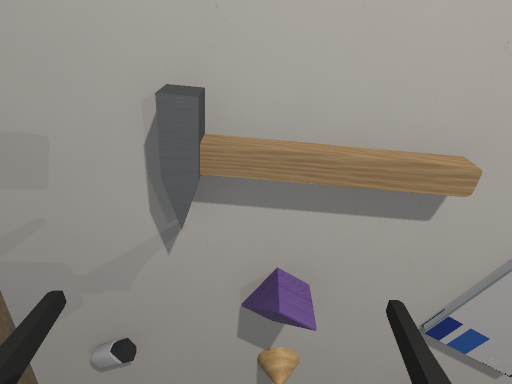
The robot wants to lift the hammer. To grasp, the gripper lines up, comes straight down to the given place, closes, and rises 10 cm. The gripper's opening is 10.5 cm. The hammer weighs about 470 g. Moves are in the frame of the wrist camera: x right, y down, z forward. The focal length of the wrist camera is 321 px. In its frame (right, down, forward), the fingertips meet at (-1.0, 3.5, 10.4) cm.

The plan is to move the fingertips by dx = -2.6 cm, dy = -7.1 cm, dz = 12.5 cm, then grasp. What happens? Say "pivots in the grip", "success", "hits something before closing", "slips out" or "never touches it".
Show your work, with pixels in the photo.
Open fingertips: (132, 140) and (279, 144)
Their height above the table: 0.6 cm
Way in: a finger hits the hammer at (280, 150).
Answer: hits something before closing
